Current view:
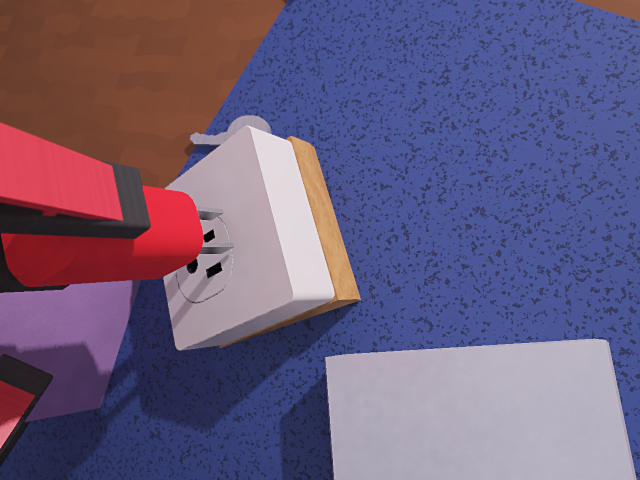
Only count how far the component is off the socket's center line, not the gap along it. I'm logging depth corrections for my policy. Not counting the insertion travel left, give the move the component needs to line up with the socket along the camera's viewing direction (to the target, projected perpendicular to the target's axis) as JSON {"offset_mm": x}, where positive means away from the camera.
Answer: {"offset_mm": 7.9}
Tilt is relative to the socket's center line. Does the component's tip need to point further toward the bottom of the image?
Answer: Yes
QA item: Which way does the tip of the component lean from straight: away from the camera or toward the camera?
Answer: The tip leans 8° away from the camera.
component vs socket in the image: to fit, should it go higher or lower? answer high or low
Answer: low
